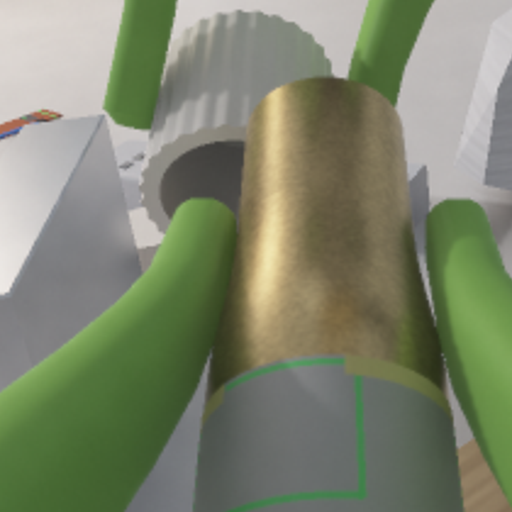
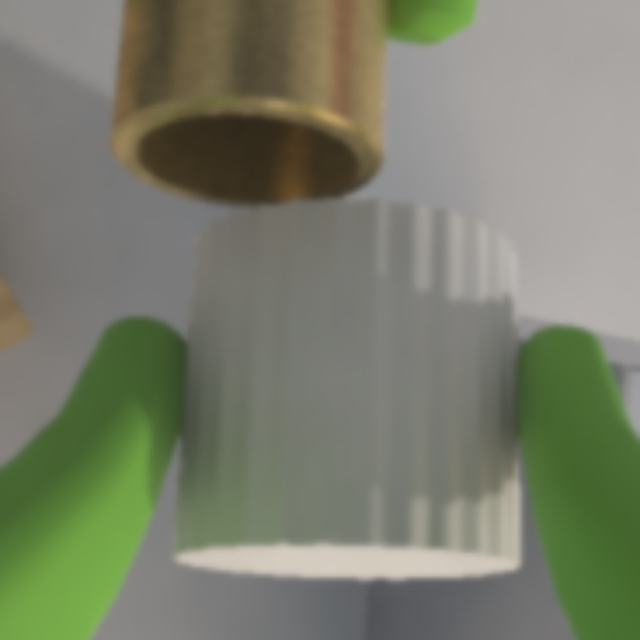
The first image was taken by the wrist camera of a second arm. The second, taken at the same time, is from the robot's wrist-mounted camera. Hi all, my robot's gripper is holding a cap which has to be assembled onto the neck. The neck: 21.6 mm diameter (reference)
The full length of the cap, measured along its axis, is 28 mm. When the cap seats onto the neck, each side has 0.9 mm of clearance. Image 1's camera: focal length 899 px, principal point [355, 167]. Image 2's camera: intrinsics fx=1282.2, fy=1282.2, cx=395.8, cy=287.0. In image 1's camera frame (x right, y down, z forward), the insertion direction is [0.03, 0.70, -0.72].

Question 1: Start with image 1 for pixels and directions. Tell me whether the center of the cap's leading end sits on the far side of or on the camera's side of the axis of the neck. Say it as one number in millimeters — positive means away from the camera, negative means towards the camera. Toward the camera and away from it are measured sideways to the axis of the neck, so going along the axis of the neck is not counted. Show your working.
Image 1: leading end at [238, 198], neck at [325, 136]
Image 2: leading end at [355, 256], neck at [248, 161]
Let g be the gap along the axis, d the offset away from image 1's camera, and s the offset to the right in image 1
s ≈ -11.9 mm
In image 1 it looks -9.1 mm out along the axis: 0.67 g - 0.74 d - 0.05 s = -9.1
In image 2 it looks 8.0 mm out along the axis: 0.92 g + 0.38 d - 0.04 s = 8.0
Solving: g = 2.0 mm, d = 14.9 mm
Final answer: 14.9
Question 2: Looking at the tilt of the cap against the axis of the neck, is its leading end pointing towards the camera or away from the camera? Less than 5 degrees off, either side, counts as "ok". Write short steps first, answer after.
Leading end at [238, 198]
20 mm back along its center line: [246, 110]
If it were straight, that would be at [246, 110]
The difference has a component of 0.0 px towards the camera
At about 4.6 px/mm, that's 0.0 / 4.6 = 0.0 mm
Its back end leans asin(0.0 / 20) = 0° that way
Final answer: ok
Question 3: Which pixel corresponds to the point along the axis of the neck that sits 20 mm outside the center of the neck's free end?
[324, 48]
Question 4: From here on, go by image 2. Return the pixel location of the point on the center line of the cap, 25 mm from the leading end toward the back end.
[347, 532]
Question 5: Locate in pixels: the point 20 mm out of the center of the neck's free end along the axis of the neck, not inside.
[233, 409]
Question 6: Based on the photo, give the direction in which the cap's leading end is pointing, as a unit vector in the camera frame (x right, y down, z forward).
[0.02, -0.95, 0.30]
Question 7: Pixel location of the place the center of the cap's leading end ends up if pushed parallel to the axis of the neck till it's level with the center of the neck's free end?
[356, 236]
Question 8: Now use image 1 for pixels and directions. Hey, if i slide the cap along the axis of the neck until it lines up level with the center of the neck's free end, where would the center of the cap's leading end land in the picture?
[238, 207]
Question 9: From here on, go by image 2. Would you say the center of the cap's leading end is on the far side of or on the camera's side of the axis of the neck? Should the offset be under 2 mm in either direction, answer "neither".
Far side
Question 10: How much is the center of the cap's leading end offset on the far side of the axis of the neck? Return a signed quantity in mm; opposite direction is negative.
16.6
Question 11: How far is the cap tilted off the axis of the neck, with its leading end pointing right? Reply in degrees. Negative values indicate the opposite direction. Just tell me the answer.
0
